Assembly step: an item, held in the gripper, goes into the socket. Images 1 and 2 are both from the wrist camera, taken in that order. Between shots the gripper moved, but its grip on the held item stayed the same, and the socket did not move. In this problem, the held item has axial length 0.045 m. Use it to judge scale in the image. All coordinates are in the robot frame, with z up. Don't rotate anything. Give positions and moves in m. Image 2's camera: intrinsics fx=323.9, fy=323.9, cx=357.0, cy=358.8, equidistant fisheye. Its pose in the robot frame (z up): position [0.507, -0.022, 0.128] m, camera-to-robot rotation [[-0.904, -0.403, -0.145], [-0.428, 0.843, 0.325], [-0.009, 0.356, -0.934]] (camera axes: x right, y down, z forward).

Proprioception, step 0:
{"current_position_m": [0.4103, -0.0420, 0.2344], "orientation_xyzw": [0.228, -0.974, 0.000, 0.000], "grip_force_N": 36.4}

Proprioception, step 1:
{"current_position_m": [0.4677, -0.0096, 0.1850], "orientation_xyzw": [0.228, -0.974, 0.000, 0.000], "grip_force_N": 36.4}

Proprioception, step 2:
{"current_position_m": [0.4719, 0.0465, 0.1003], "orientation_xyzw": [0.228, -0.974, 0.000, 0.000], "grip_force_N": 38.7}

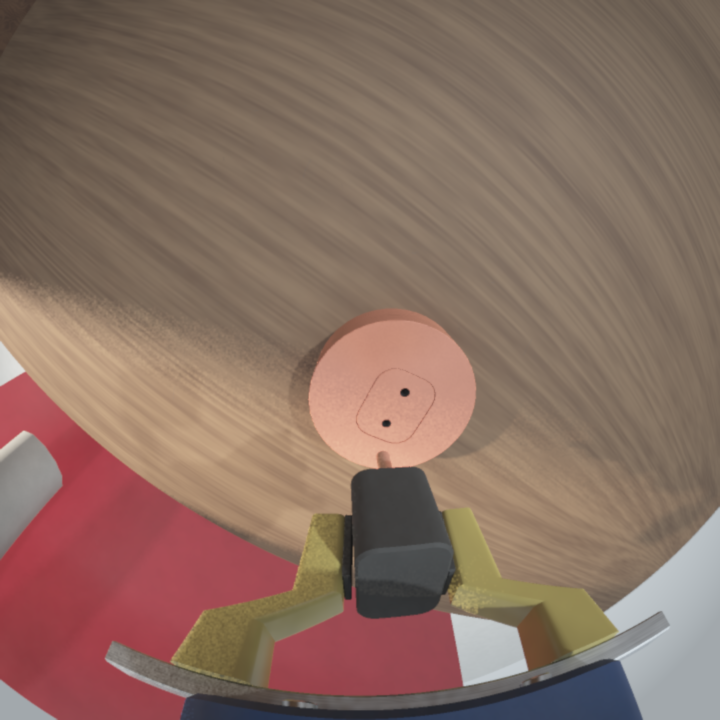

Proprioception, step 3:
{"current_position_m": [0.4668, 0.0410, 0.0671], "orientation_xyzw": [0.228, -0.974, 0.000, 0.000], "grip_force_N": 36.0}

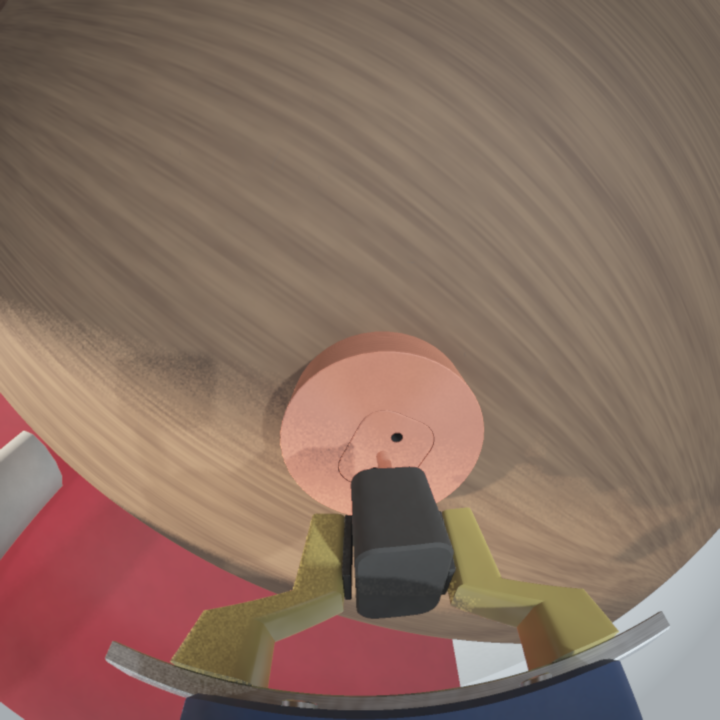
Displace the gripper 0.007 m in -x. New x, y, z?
[0.4598, 0.0410, 0.0671]
